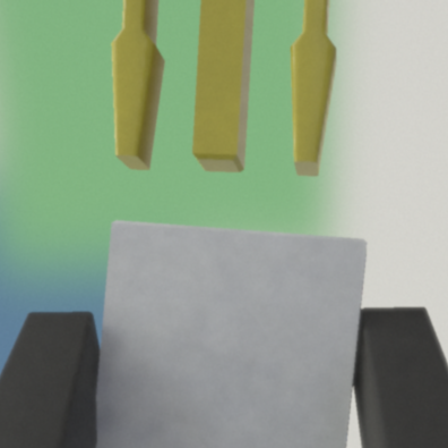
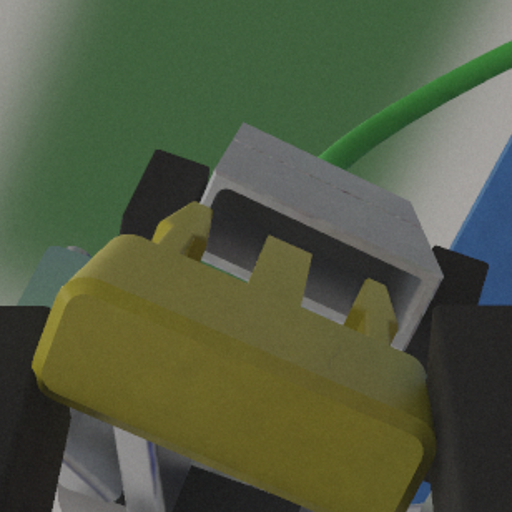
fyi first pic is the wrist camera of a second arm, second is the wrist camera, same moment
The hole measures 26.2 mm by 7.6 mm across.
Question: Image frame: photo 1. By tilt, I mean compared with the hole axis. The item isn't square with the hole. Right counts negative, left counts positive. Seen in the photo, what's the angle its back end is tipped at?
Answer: 2°

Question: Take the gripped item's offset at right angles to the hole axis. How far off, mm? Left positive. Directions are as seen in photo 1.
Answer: 4 mm

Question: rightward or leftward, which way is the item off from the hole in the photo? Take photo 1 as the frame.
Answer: leftward
